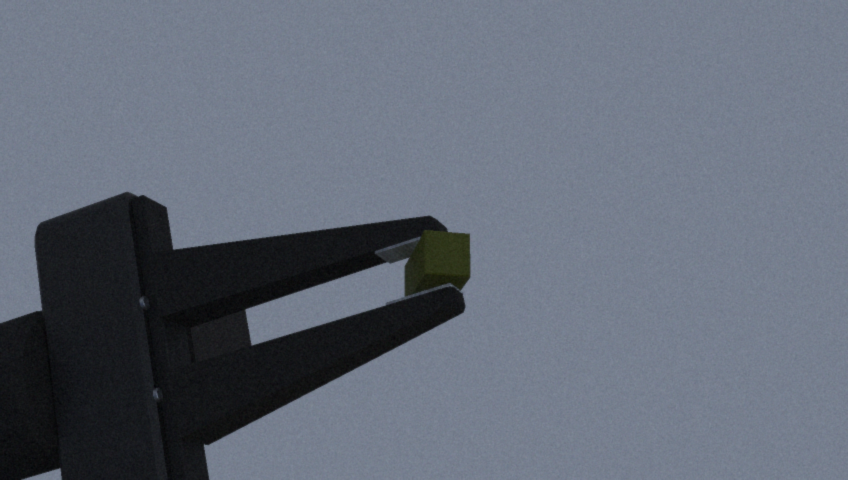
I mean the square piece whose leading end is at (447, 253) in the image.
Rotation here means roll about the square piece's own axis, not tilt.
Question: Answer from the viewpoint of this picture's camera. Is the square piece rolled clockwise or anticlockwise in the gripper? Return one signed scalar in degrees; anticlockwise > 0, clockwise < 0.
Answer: -12
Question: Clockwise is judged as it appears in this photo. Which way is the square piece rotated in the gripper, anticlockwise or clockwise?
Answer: Clockwise
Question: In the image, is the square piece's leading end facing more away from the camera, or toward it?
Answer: Toward
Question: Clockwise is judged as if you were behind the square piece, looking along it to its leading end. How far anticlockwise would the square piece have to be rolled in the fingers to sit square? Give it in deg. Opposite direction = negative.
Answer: -12
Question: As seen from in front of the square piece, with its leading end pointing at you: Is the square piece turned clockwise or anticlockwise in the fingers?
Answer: Clockwise
